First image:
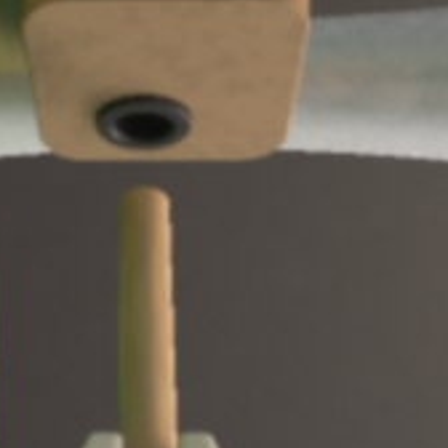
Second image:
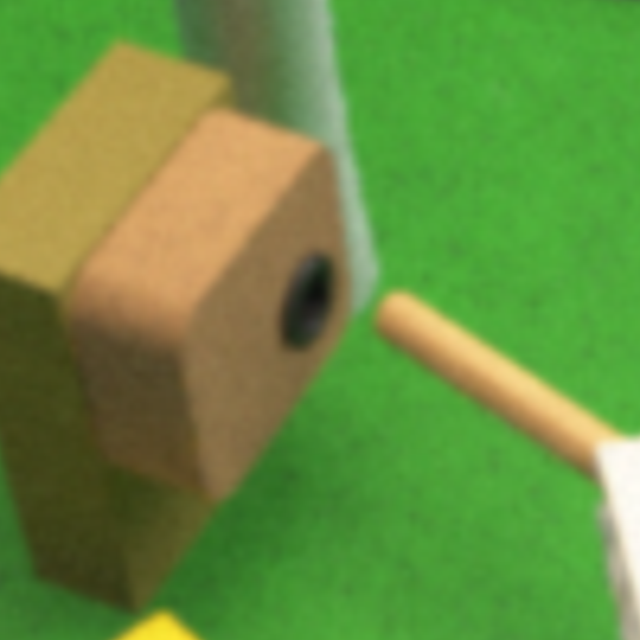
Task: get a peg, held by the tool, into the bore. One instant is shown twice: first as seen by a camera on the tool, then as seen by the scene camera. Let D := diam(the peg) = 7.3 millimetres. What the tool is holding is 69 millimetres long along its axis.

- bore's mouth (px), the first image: [143, 128]
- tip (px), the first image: [143, 204]
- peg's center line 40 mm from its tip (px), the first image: [147, 421]
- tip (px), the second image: [391, 315]
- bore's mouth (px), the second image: [314, 303]
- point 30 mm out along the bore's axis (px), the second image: [497, 366]
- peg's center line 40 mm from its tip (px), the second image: [592, 450]
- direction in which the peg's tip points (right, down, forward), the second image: [-0.75, -0.55, 0.37]
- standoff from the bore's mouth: 11.4 mm
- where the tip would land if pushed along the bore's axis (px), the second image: [323, 291]
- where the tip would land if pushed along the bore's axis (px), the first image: [143, 137]

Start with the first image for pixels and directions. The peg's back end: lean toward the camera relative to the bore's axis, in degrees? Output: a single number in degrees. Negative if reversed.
17.4

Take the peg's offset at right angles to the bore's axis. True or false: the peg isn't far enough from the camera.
False

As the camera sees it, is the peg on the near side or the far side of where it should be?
the far side

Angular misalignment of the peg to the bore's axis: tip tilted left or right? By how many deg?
left, 0.6°

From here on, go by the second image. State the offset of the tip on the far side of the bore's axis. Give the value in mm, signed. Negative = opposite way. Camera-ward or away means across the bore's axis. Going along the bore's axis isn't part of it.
1.7

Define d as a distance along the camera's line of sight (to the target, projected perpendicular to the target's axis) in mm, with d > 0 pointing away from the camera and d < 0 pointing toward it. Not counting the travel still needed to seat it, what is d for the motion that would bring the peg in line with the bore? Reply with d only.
-1.7

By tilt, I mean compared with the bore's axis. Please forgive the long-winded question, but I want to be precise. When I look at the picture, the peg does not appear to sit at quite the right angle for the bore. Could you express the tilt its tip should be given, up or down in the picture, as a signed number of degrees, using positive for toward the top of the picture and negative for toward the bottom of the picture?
-12.8°

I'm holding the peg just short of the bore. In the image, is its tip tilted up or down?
Up
